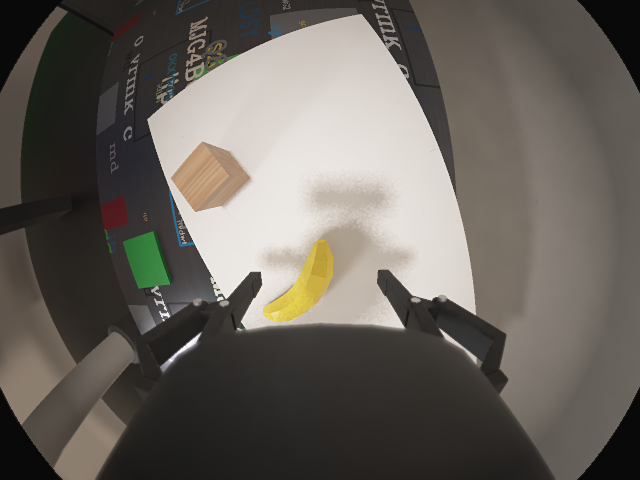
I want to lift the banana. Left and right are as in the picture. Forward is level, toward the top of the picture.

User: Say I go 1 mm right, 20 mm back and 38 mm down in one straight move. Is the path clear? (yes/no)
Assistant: yes
